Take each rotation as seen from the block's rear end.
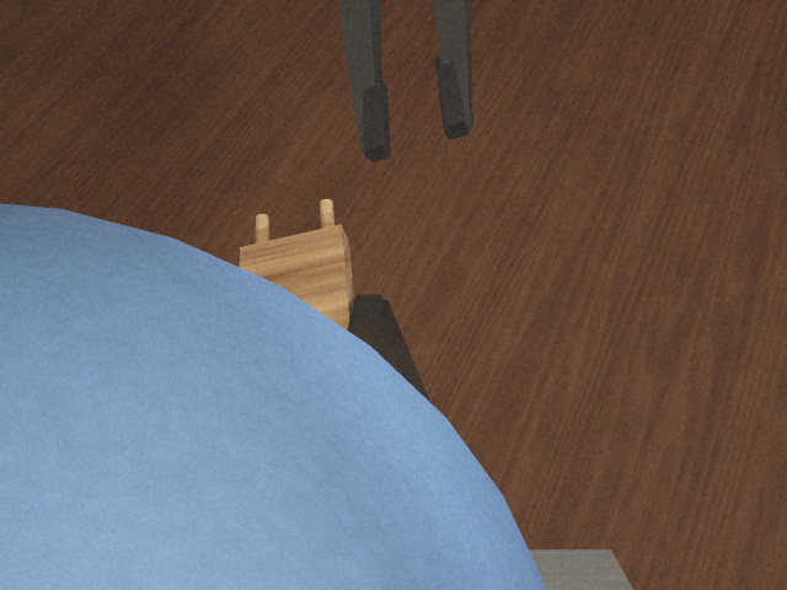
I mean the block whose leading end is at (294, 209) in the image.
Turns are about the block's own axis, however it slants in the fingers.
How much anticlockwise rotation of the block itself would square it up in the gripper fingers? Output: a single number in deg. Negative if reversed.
-12
